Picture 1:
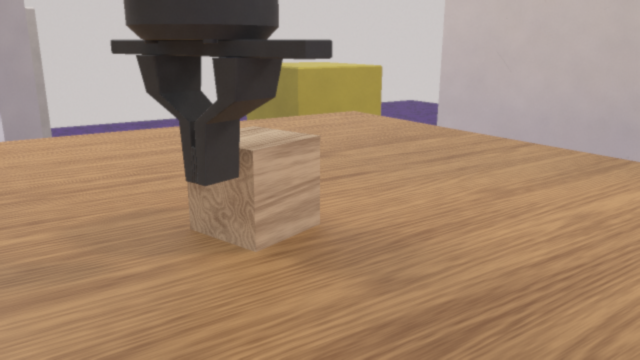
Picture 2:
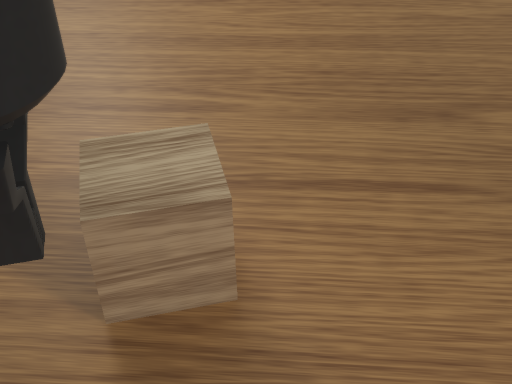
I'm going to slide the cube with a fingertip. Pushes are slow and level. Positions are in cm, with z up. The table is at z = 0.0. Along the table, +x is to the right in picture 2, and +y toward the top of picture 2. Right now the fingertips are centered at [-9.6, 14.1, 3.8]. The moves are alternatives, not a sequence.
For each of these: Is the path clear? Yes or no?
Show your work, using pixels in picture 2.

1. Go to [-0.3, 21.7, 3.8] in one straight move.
Path of the gripper's tip: [14, 250] to [302, 117]
Height above the table: 3.8 cm to 3.8 cm
After 1.5 cm, a finger hits the cube at [86, 225].
Answer: No

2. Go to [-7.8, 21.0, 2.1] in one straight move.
Path of the gripper's tip: [14, 250] to [121, 166]
Height above the table: 3.8 cm to 2.1 cm
After 2.8 cm, a finger hits the cube at [80, 185].
Answer: No

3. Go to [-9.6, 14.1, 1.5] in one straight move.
Path of the gripper's tip: [14, 250] to [33, 302]
Height above the table: 3.8 cm to 1.5 cm
Nothing is in the way.
Answer: Yes
